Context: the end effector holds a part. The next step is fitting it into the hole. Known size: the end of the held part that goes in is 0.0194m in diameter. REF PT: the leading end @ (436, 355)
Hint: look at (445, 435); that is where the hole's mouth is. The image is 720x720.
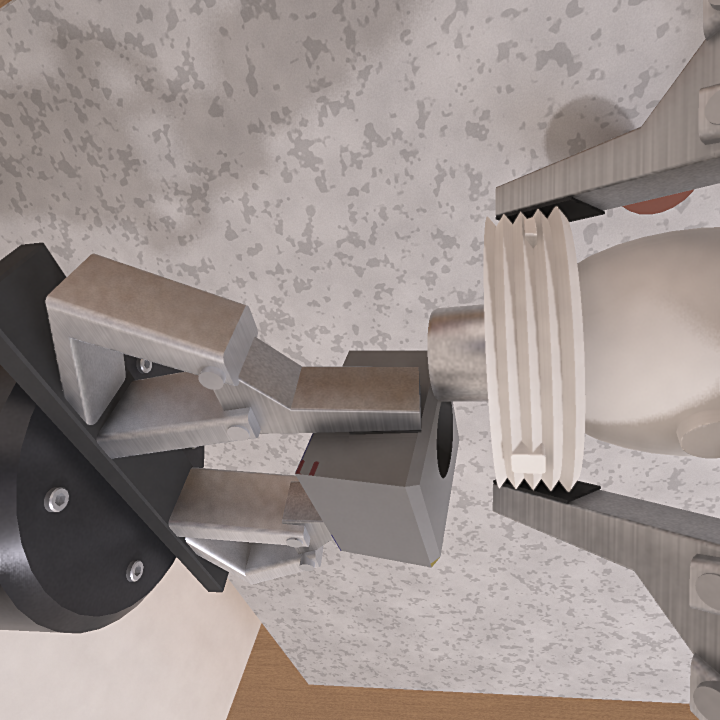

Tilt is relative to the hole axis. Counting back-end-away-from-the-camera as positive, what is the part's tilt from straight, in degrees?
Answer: 2 degrees

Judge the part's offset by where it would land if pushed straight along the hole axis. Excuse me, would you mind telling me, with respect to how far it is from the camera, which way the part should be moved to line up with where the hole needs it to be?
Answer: Farther from the camera

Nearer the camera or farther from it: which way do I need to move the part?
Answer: Farther from it.

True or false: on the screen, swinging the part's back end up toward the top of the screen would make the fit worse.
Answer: True

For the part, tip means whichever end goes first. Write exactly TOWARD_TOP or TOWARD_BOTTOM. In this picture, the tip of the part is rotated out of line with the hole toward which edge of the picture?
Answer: TOWARD_BOTTOM
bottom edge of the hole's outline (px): (444, 477)
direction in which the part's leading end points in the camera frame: [-0.94, 0.04, 0.34]
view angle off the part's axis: 80°

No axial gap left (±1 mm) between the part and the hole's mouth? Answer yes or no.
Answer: yes
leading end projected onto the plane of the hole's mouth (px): (432, 355)
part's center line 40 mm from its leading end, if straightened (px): (663, 356)
